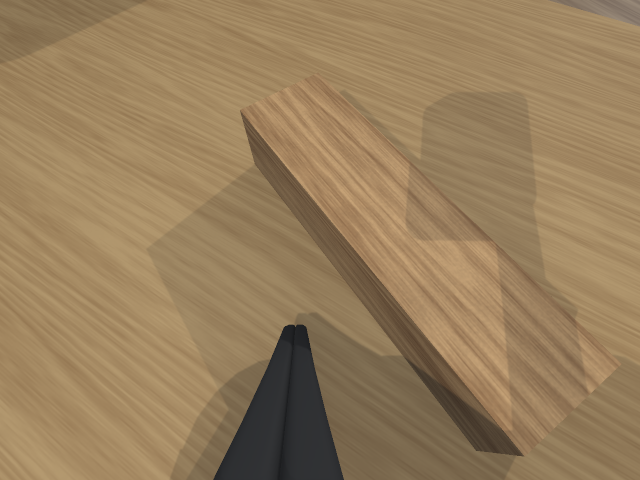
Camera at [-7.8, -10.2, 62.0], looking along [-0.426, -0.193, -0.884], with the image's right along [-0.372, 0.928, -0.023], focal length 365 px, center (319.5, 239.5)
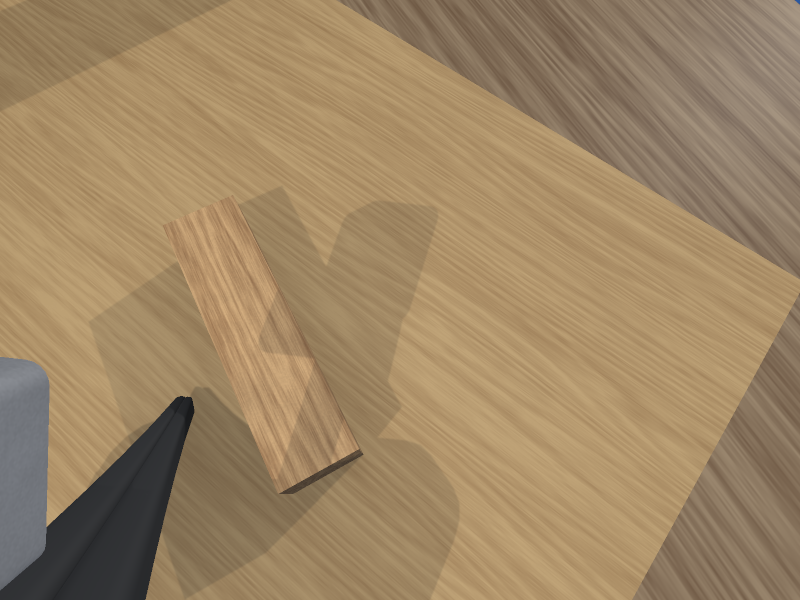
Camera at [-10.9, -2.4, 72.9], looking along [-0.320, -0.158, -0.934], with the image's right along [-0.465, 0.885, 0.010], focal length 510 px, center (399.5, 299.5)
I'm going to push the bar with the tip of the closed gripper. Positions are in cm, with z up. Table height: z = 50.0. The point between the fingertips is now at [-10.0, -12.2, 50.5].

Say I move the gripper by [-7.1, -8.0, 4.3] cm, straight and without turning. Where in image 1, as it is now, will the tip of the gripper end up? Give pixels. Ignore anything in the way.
[152, 16]

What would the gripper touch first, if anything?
Nothing

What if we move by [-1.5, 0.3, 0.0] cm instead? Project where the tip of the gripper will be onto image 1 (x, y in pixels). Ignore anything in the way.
[321, 294]

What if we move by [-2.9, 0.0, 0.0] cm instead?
[328, 257]

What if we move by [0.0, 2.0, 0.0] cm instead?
[355, 357]
